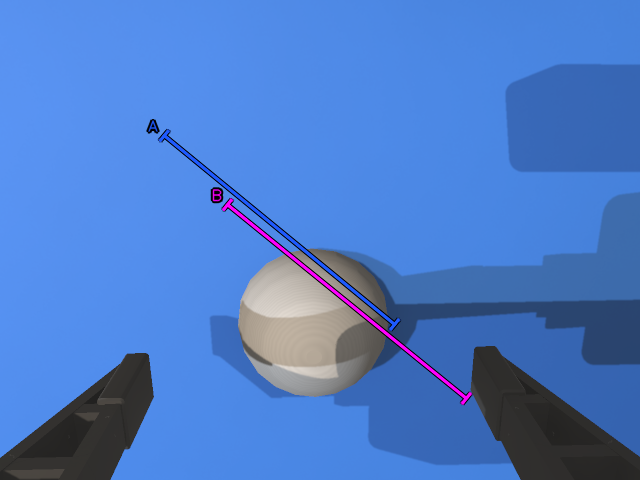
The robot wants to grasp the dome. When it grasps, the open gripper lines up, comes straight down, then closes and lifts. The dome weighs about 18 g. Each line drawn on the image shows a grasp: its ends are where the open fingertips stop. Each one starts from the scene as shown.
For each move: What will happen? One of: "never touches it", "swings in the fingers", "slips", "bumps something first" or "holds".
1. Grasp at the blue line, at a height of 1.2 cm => bumps something first
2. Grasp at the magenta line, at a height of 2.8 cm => never touches it
